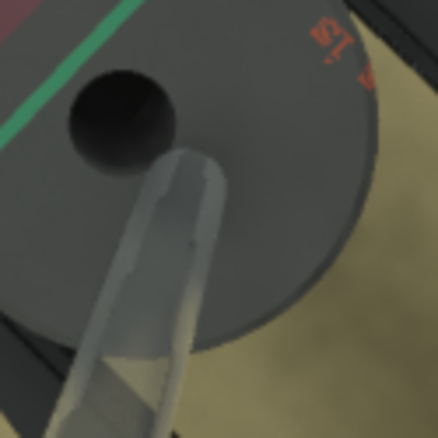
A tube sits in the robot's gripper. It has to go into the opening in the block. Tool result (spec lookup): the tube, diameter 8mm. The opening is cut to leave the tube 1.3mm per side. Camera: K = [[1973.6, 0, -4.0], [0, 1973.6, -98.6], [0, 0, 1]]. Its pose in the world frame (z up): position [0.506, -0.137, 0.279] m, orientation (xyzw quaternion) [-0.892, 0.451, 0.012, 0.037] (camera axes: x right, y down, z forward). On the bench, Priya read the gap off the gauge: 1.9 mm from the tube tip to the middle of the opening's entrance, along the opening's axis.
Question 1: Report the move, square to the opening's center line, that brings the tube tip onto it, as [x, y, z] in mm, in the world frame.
[1.3, 8.5, 1.0]
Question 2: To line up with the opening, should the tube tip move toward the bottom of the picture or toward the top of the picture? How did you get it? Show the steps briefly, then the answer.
Tip at [185, 188], opening at [122, 123]
Gap along the axis ≈ 1.9 mm
Pushed straight in, it lands at [183, 184]
Its miss has a component of 61.1 px toward the bottom of the picture
Scale that way ≈ 9.97 px/mm
Offset = 61.1 / 9.97 = 6.1 mm
Answer: Up
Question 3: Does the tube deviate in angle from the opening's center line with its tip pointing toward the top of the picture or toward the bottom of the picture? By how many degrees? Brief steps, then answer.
Tip at [185, 188]
50 mm back along its center line: [128, 371]
If it were straight, that would be at [251, 327]
The difference has a component of 47.7 px toward the bottom of the picture
At about 13.4 px/mm, that's 47.7 / 13.4 = 3.6 mm
Its rear end leans asin(3.6 / 50) = 4° that way, so its tip points toward the top of the picture
Answer: Up, 4°
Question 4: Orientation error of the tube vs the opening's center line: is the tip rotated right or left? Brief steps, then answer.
Tip at [185, 188]
50 mm back along its center line: [128, 371]
If it were straight, that would be at [251, 327]
The difference has a component of 121.0 px left
At about 13.61 px/mm, that's 121.0 / 13.61 = 8.9 mm
Its rear end leans asin(8.9 / 50) = 10° that way, so its tip points right
Answer: Right
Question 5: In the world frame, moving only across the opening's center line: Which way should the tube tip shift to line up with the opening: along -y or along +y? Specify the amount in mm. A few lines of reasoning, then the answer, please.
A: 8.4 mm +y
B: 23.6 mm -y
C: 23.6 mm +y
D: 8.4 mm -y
Move right ≈ -6.1 mm, along [0.59, -0.80, -0.05]
Move toward the bottom of the picture ≈ -6.1 mm, along [-0.80, -0.58, -0.11]
y: -6.1 × -0.8 + -6.1 × -0.58 = 8.4 mm
Answer: A
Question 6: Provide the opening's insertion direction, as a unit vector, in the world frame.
[0.06, 0.11, -0.99]
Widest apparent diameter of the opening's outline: 108 px
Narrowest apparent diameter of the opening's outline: 106 px
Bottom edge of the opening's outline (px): [122, 176]
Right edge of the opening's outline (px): [176, 123]
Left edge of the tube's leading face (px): [145, 186]
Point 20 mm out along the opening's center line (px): [136, 161]
